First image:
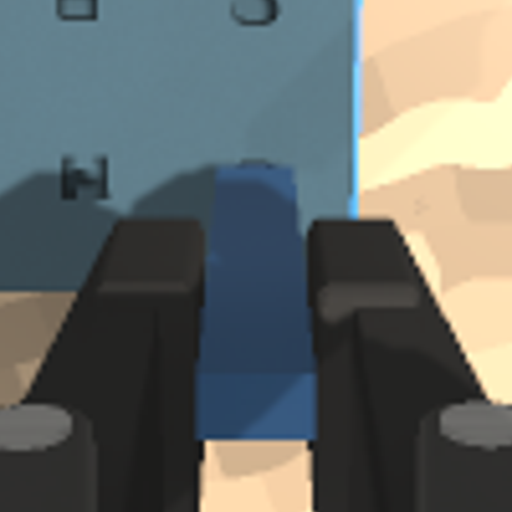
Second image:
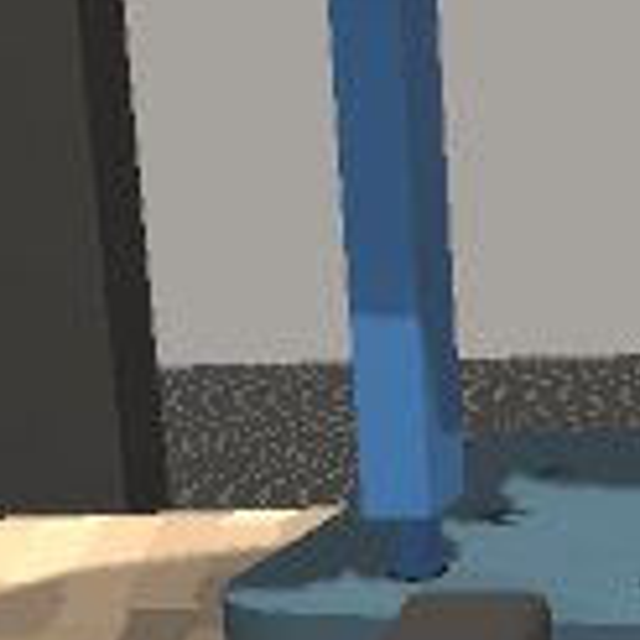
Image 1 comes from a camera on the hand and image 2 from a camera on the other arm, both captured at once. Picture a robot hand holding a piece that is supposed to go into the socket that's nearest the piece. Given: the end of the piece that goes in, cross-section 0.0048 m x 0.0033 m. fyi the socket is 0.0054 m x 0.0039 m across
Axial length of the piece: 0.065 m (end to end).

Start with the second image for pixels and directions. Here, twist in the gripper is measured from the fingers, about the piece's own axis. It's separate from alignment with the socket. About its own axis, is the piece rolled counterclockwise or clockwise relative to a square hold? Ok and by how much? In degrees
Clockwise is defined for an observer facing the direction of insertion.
Hard to tell from this view: somewhere between 6° clockwise and 23° counterclockwise. A closer look or another angle would help.

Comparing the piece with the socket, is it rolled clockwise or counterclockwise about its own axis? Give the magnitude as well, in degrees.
Can't tell exactly from this view: probably between 10° clockwise and 19° counterclockwise. A closer look or another angle would help.

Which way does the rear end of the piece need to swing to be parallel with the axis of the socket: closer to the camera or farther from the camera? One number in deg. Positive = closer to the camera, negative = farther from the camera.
0

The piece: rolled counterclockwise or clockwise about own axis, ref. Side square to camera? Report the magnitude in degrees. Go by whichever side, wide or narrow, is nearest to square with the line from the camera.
Unclear from this view: probably between 45° clockwise and 7° clockwise. I'd look again from closer, or from another side.

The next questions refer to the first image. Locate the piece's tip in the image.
(255, 178)

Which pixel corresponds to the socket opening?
(255, 177)

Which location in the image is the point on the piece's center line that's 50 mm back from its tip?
(256, 333)

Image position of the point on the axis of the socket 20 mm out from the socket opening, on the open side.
(255, 227)

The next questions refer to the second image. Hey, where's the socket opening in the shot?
(418, 572)

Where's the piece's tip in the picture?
(418, 570)

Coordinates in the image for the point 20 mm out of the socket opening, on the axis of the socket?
(402, 302)

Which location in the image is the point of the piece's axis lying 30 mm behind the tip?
(393, 157)

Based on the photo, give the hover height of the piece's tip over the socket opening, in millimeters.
0.2 mm

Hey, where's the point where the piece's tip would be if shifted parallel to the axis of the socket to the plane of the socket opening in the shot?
(418, 572)

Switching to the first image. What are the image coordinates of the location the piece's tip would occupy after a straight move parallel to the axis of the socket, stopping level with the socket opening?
(255, 177)
